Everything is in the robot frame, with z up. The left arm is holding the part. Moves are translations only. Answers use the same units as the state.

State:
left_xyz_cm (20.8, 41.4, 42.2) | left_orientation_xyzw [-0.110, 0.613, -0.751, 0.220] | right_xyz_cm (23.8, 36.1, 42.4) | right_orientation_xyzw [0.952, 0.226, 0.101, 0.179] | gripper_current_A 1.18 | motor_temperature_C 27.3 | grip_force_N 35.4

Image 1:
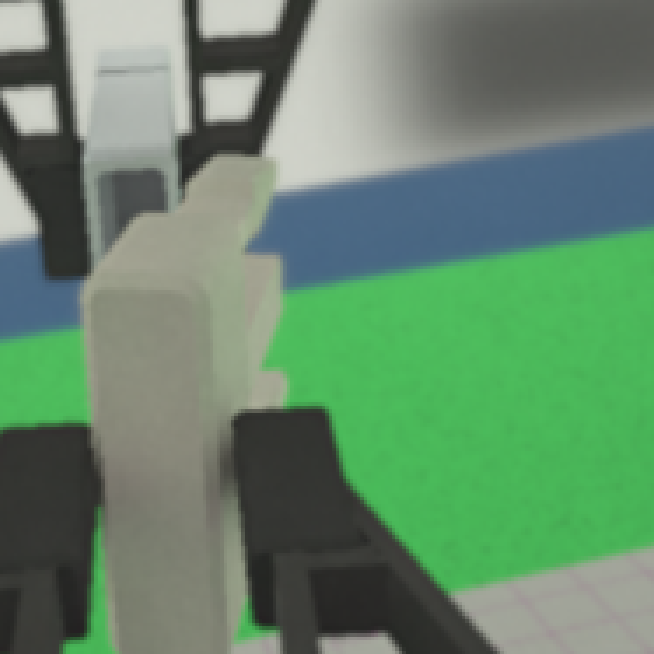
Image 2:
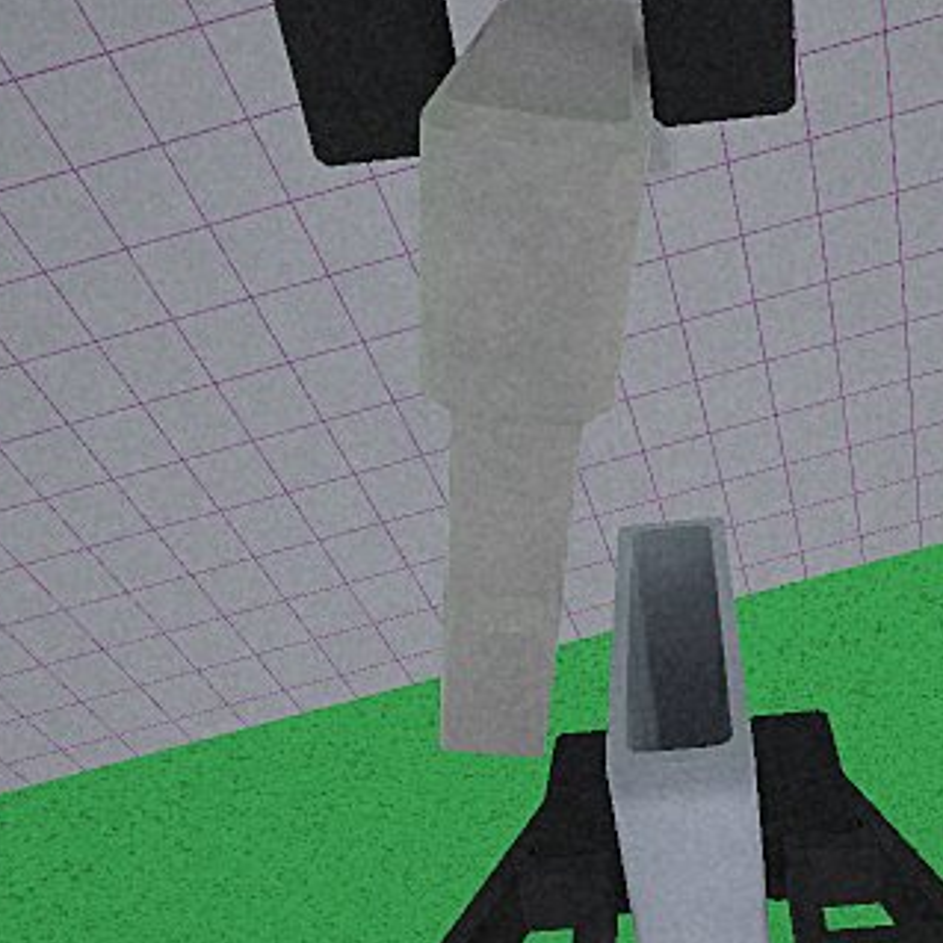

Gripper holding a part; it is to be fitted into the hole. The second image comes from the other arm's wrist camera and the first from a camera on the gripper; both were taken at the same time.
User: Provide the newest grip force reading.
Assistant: 35.4 N
